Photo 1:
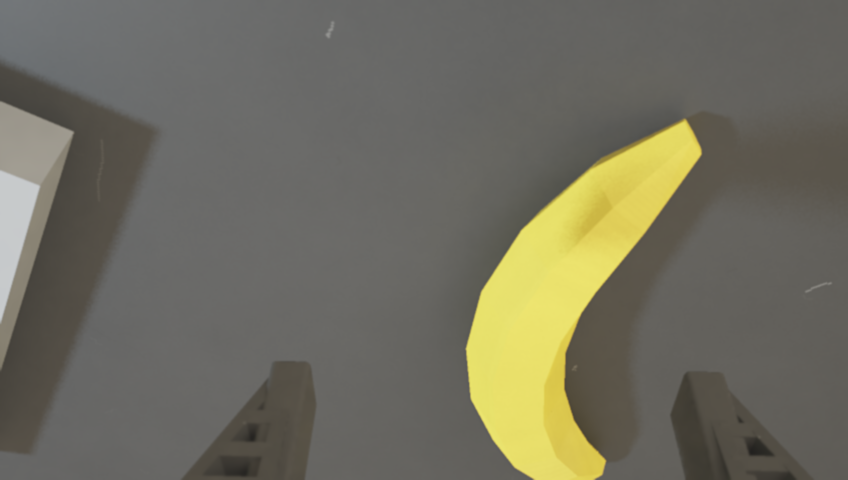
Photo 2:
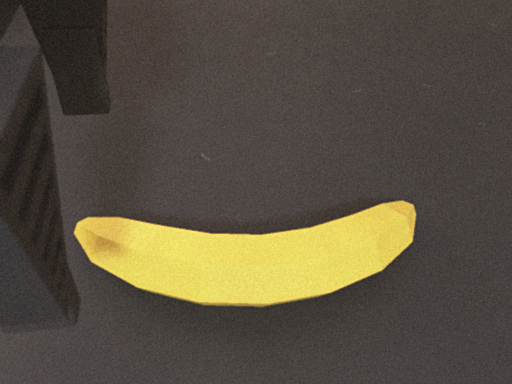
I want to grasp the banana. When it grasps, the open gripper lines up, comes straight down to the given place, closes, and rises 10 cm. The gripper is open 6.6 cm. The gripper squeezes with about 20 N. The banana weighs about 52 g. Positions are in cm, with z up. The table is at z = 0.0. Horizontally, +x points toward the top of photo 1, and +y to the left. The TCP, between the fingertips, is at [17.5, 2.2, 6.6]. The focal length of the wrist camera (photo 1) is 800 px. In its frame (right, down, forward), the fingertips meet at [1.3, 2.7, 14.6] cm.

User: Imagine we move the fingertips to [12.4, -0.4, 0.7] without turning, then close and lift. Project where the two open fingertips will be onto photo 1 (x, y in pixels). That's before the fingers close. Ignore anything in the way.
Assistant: [454, 333] and [690, 339]

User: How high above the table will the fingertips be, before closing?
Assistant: 0.7 cm

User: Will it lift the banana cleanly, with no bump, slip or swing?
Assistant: Yes.
